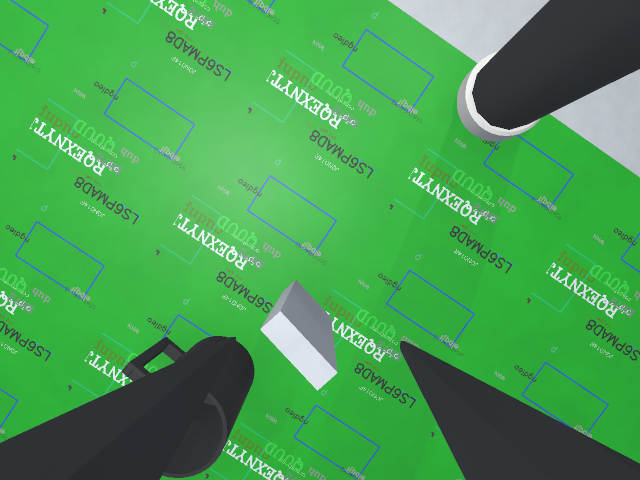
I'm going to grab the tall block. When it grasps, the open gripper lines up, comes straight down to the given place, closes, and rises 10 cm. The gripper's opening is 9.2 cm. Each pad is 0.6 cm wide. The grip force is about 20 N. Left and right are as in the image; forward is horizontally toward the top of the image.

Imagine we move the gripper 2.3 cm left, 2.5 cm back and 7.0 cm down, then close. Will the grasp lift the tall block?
Yes

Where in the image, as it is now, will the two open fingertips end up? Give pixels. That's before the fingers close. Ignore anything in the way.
(236, 333) and (345, 335)

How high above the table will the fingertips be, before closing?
8.4 cm

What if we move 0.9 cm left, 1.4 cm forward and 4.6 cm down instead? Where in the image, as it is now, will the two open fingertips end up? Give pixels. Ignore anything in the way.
(243, 294) and (368, 297)

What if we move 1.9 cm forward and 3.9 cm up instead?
(202, 337) and (431, 343)
